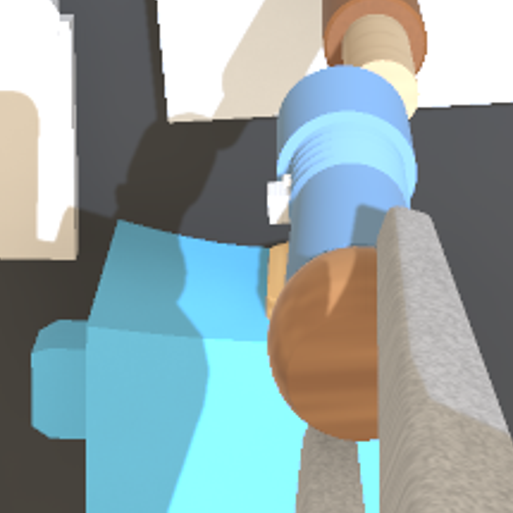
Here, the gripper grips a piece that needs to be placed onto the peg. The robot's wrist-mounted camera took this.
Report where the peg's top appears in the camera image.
(382, 95)
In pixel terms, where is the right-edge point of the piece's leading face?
(407, 118)
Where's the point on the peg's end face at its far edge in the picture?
(385, 129)
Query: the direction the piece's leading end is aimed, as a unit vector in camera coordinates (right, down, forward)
[-0.02, -0.41, 0.91]
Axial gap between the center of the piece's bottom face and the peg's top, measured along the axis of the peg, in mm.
13 mm
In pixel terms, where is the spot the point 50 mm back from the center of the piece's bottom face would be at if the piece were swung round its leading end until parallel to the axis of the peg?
(353, 308)
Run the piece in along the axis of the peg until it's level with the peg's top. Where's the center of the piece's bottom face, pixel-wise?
(340, 92)
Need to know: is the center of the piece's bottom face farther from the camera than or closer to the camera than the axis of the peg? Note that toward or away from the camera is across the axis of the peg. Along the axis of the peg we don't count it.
closer
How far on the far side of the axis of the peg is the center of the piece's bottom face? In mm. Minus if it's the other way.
-1
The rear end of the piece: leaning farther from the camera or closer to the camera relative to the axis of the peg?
farther
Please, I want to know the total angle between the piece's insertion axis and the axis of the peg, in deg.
6°
